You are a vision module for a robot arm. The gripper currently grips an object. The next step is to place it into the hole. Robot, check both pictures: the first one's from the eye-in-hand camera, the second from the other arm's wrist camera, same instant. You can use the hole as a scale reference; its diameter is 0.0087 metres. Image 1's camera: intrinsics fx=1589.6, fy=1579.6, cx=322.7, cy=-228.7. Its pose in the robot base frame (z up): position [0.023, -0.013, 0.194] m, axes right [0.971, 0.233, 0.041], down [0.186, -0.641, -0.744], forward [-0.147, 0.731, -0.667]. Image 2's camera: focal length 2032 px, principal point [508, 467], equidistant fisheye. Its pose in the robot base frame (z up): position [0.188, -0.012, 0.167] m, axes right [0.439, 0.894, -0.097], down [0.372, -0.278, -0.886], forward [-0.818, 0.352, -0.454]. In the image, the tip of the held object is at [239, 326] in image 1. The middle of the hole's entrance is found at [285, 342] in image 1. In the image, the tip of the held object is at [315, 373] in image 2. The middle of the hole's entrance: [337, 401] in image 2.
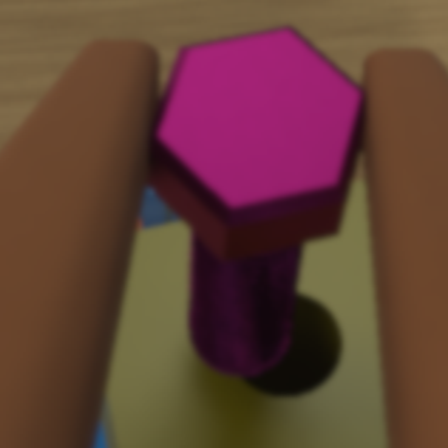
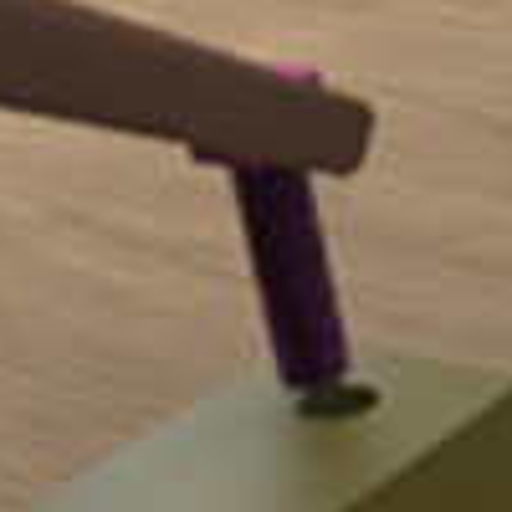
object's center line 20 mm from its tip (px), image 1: [251, 204]
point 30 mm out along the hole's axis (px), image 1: [297, 105]
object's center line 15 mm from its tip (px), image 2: [285, 243]
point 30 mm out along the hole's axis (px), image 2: [296, 117]
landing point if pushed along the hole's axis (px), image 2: [318, 392]
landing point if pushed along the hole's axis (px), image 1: [238, 340]
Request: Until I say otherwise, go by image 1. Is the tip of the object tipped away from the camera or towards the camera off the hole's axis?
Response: away
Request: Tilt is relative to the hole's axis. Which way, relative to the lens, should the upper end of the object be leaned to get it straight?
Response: Away from the lens
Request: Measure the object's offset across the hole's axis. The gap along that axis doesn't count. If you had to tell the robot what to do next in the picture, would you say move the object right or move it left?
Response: I'd say move it right.
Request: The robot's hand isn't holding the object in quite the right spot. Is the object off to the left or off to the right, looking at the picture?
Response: It's off to the left.
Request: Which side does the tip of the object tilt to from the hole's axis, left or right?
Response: left
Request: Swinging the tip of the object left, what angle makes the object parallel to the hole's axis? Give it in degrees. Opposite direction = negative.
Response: -2
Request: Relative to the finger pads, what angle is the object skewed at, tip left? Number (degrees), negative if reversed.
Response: +2
